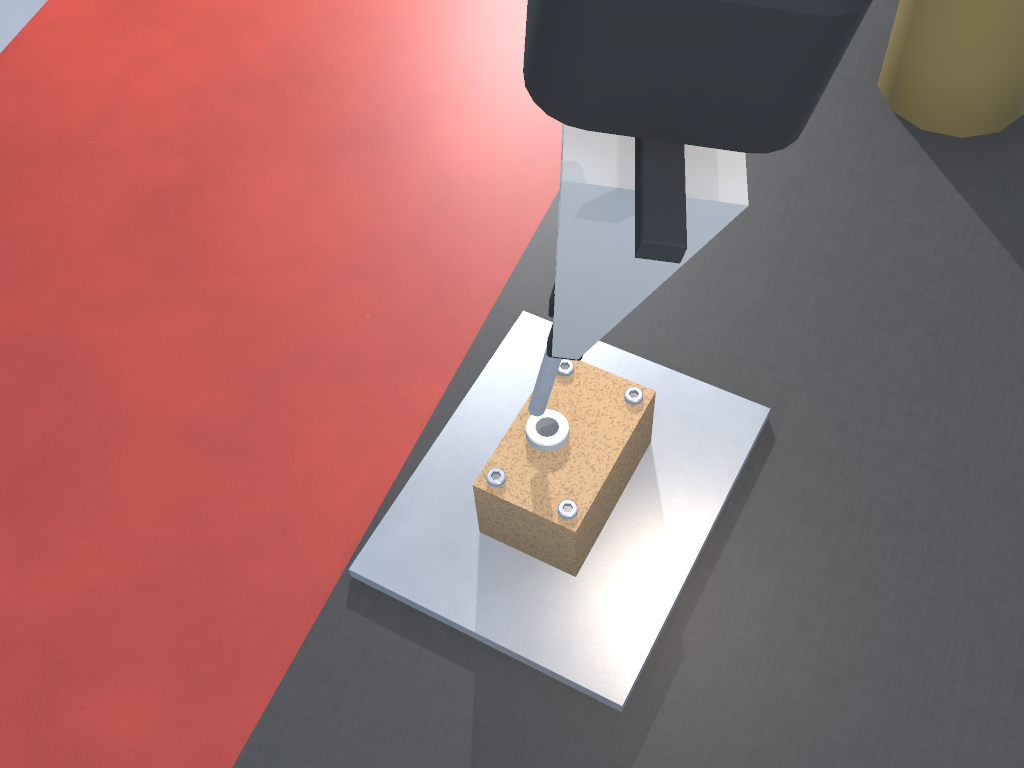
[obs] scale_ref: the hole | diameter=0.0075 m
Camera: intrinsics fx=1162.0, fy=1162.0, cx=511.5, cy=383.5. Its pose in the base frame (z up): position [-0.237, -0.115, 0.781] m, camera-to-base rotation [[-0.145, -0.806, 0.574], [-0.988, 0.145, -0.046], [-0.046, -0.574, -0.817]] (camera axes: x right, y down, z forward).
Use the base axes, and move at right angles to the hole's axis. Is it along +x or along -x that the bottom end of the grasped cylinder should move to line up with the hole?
-x
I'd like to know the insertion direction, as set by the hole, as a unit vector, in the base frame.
[0.00, 0.00, -1.00]
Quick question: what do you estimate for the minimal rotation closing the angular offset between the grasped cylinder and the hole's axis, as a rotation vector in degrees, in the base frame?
[-11, 3, 0]
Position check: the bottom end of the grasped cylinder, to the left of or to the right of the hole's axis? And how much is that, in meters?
0.0031 m left
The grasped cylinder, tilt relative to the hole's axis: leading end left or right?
left
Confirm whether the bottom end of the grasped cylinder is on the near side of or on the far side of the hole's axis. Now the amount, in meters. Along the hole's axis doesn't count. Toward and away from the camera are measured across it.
0.0034 m to the far side
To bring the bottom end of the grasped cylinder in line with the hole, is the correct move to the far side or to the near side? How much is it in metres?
0.0034 m to the near side
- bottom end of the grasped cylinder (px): (536, 409)
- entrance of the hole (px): (547, 426)
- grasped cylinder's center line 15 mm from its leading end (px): (544, 383)
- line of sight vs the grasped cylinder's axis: 33°
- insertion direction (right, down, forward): [0.05, 0.57, 0.82]
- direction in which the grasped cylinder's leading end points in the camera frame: [-0.15, 0.54, 0.83]
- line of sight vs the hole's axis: 33°
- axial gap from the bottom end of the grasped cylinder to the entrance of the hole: 0.0054 m
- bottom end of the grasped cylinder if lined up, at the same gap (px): (546, 417)
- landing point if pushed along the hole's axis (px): (537, 418)
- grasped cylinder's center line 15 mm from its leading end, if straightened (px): (535, 381)
